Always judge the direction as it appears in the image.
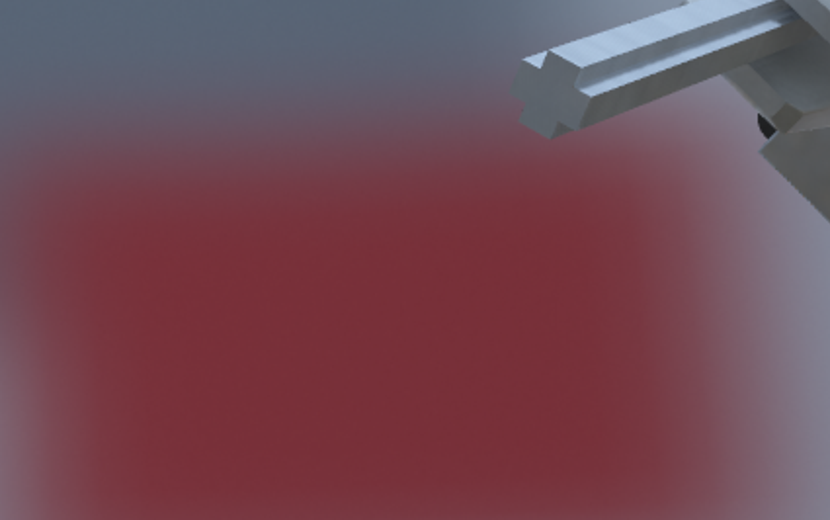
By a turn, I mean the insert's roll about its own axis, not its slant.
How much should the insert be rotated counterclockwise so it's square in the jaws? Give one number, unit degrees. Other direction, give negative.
-17
